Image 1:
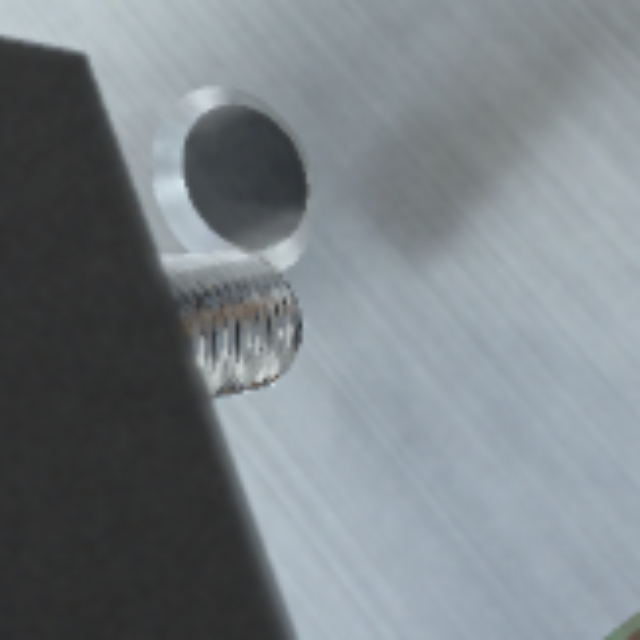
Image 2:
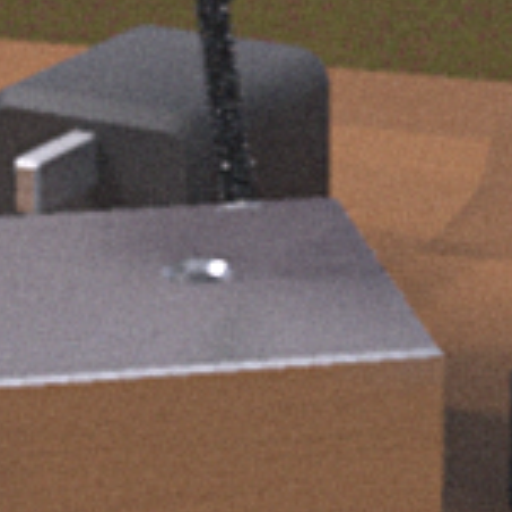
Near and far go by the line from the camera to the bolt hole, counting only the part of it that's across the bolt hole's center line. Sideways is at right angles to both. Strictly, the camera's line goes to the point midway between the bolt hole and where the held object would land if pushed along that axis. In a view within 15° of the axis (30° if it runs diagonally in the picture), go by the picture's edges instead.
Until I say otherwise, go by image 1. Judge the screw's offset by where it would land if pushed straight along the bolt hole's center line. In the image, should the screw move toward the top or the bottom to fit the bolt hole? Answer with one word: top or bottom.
top

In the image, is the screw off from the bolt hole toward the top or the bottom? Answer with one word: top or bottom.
bottom

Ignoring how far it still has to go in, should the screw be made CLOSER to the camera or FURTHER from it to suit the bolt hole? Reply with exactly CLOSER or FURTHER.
FURTHER

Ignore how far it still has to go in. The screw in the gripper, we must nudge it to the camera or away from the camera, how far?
Away from the camera, 3 mm.

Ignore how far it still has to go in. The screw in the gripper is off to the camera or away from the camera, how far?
To the camera, 3 mm.

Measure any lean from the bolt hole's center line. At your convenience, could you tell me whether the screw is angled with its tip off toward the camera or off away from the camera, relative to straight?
Away

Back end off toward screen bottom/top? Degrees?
Toward screen top, 9°

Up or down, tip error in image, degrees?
Down 9°
